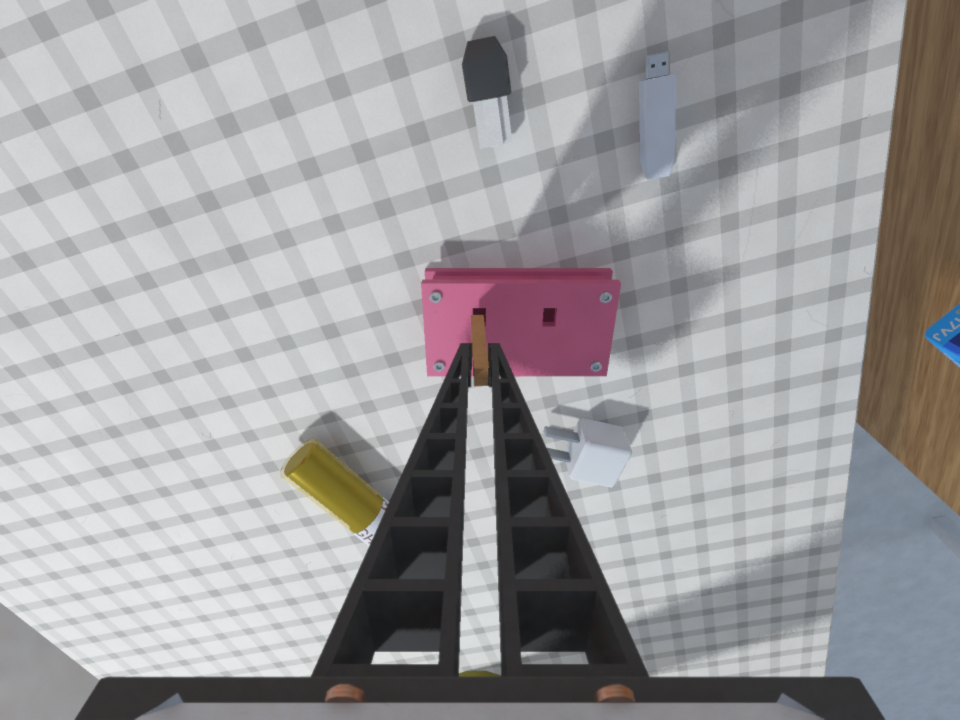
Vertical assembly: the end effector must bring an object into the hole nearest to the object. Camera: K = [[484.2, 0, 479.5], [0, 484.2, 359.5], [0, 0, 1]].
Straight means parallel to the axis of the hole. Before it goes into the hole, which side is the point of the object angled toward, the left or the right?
It's angled toward the left.
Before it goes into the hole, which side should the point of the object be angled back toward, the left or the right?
It should be angled back toward the right.
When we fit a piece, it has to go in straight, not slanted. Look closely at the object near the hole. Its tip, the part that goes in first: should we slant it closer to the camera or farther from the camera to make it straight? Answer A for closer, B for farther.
B
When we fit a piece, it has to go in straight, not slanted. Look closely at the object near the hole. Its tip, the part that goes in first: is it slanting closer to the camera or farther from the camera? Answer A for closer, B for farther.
A
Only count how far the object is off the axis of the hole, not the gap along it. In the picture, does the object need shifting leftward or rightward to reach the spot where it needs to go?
It needs shifting rightward.
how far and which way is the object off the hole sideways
0.8 mm left
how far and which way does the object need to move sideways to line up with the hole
0.8 mm right
